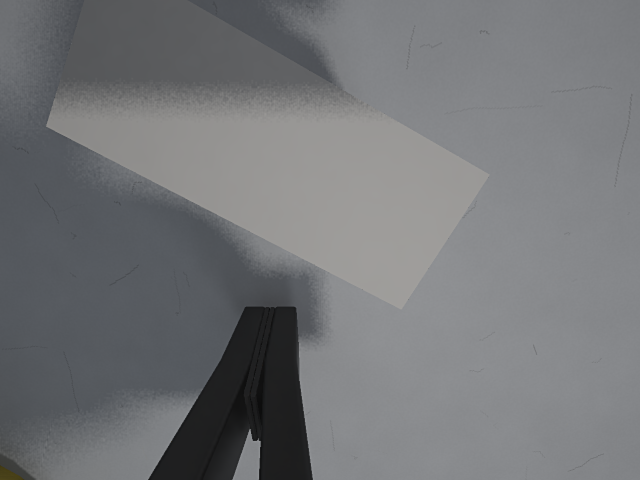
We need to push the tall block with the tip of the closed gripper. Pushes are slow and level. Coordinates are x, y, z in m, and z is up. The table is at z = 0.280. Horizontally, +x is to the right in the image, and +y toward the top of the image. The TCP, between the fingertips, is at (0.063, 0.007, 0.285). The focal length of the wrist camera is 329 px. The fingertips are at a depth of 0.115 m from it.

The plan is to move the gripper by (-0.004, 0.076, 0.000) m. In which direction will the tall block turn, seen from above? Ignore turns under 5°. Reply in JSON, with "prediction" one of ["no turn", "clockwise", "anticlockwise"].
{"prediction": "clockwise"}

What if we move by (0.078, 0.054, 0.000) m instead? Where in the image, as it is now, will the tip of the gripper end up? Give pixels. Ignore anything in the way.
(522, 171)

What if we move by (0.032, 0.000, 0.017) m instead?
(370, 359)
